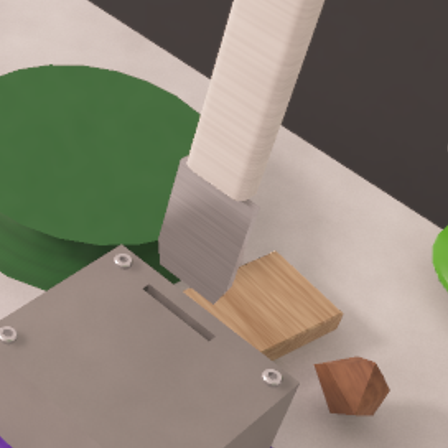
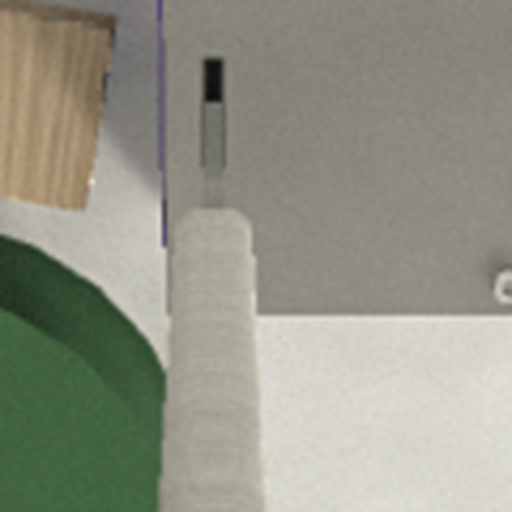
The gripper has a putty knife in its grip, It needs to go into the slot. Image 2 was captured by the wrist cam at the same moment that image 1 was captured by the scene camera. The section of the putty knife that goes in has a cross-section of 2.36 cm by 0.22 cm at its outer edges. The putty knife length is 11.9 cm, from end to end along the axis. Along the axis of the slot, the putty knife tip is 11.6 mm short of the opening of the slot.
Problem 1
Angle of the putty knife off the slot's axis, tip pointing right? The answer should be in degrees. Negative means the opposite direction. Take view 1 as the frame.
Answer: 0
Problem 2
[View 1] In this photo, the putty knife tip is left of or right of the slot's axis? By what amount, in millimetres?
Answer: 0.0 mm
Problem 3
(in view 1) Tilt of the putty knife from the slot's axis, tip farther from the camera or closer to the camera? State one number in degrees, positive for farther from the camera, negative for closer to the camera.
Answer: 0
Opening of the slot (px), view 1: (178, 312)
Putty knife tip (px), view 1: (187, 283)
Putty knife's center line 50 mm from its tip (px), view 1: (233, 138)
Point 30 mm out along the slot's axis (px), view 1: (203, 233)
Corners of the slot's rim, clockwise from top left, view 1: (142, 288), (149, 283), (216, 336), (209, 341)
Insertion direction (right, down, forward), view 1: [-0.11, 0.74, 0.67]
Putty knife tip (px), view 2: (213, 168)
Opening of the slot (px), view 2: (213, 140)
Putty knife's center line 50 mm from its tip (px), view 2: (213, 330)
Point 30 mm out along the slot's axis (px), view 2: (213, 219)
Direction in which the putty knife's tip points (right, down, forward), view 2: [0.00, -0.40, 0.92]
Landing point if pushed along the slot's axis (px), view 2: (213, 140)
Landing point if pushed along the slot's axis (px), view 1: (178, 312)
